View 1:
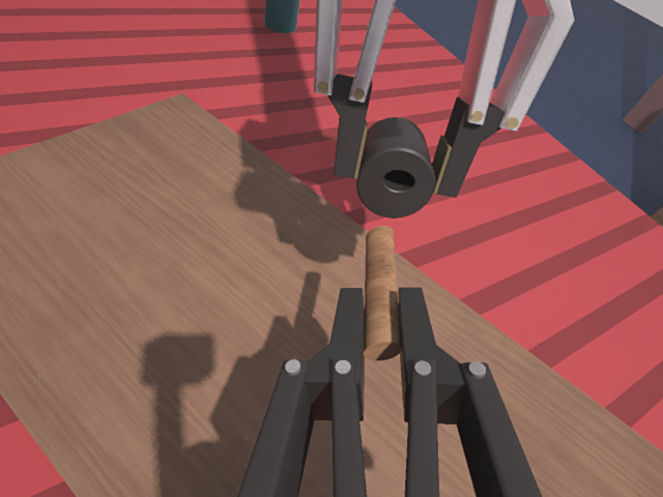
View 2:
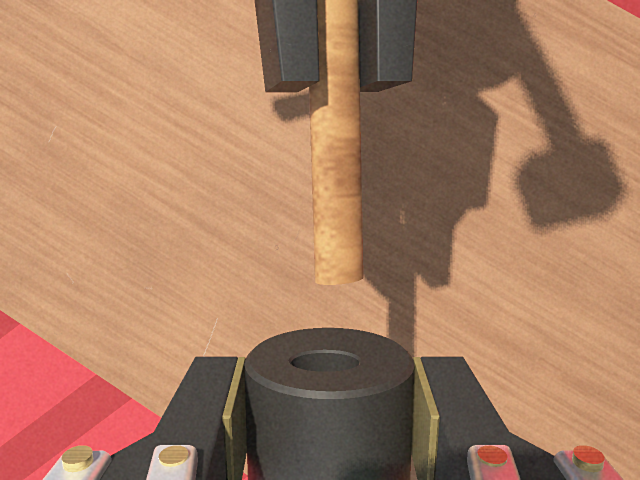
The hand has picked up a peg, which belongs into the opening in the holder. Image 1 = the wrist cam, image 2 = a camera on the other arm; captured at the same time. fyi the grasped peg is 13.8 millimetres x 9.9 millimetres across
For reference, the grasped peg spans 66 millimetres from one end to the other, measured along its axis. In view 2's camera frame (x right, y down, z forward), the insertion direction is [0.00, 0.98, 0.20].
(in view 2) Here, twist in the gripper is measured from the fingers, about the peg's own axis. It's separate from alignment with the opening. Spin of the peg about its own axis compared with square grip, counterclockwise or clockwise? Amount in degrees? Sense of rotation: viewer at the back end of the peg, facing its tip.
28 degrees counterclockwise
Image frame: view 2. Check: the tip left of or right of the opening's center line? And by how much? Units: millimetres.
3 mm right
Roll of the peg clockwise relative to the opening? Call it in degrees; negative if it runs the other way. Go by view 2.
-42
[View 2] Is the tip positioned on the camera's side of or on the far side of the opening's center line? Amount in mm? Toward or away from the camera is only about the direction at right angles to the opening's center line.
24 mm to the far side
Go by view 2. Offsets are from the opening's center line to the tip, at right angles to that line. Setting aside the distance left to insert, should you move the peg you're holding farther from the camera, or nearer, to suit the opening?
Nearer
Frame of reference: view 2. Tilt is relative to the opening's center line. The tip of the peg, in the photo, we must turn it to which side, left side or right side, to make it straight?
left
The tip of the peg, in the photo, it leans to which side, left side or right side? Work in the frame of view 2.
right
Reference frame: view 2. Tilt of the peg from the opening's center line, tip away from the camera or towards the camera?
towards
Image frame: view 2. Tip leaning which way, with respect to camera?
Toward the camera.
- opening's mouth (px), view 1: (398, 181)
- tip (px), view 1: (379, 235)
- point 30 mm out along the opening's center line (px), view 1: (402, 214)
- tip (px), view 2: (339, 279)
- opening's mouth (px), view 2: (325, 360)
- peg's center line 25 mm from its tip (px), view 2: (336, 178)
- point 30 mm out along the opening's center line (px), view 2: (325, 221)
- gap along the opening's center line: 11 mm
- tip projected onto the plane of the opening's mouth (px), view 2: (339, 321)
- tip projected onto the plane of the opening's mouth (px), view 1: (379, 222)
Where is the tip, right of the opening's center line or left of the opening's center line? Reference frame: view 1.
left
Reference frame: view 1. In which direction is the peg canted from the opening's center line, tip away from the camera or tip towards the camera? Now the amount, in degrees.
4 degrees towards
